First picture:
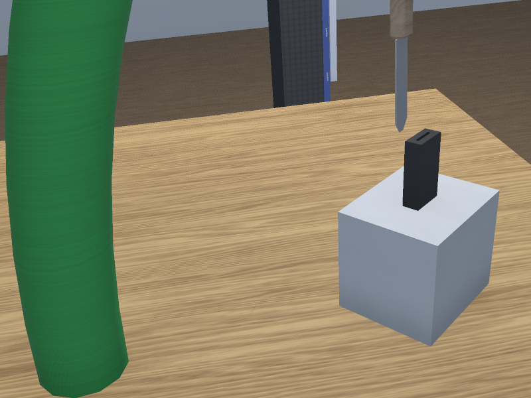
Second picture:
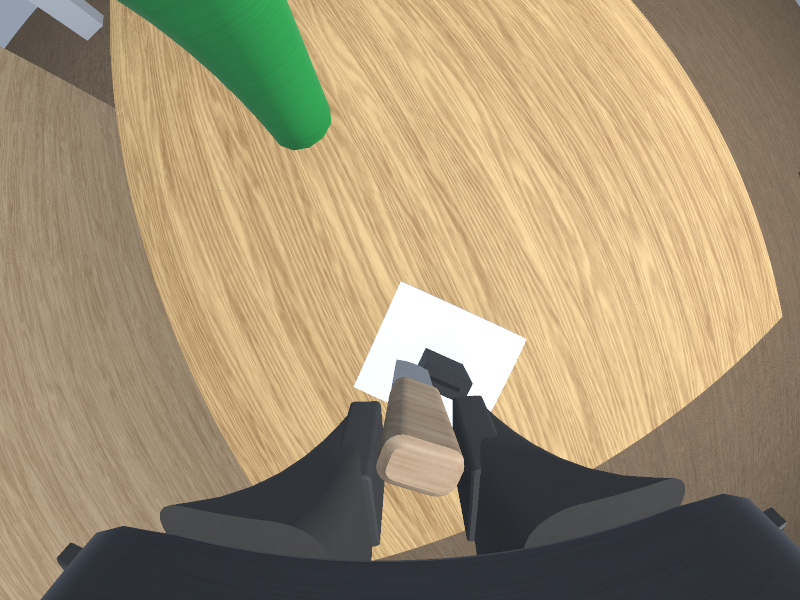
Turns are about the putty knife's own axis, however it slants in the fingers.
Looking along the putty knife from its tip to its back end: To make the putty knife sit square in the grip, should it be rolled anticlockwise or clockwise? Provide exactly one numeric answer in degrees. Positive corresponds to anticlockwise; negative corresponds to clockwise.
-23
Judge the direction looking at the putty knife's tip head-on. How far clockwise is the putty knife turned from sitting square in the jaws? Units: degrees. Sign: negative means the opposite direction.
-23
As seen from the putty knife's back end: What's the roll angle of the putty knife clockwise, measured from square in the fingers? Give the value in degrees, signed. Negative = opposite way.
+23
